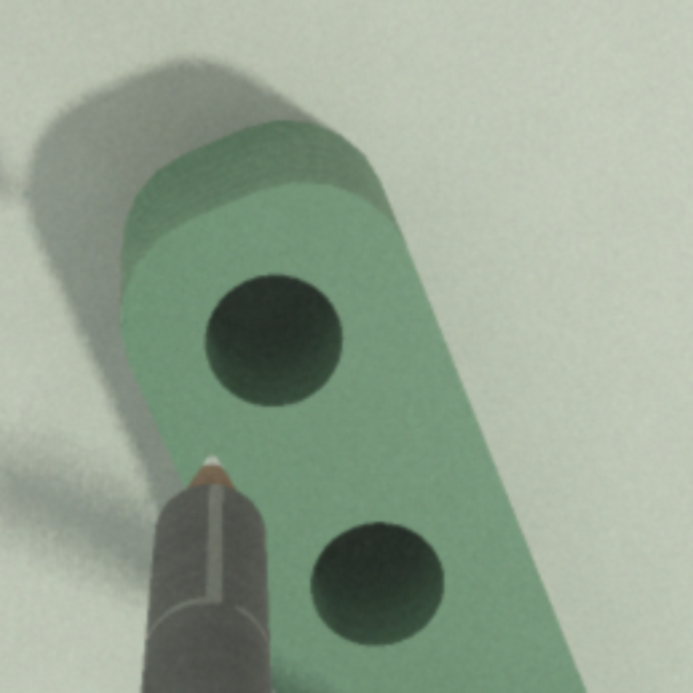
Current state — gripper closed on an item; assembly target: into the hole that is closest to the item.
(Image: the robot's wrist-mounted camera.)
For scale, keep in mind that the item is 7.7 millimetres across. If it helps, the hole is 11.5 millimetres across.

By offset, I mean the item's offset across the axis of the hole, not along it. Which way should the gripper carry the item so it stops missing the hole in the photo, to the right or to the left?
It should carry it to the right.

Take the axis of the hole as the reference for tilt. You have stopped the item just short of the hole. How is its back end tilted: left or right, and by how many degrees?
Left, 2.0°

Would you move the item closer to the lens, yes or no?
Yes
